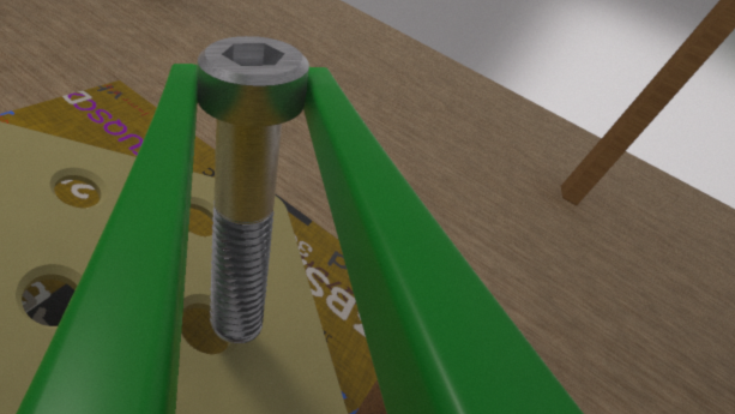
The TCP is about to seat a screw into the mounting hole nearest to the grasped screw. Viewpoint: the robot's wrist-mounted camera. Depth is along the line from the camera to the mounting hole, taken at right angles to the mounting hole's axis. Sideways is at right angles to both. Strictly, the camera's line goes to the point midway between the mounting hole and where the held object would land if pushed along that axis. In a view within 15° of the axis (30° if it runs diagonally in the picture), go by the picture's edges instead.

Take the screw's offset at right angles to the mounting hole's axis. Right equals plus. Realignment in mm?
-7 mm
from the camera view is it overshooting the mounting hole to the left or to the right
to the right
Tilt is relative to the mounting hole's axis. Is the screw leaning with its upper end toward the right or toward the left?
Its upper end is leaning toward the left.
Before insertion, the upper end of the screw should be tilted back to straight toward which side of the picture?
Right
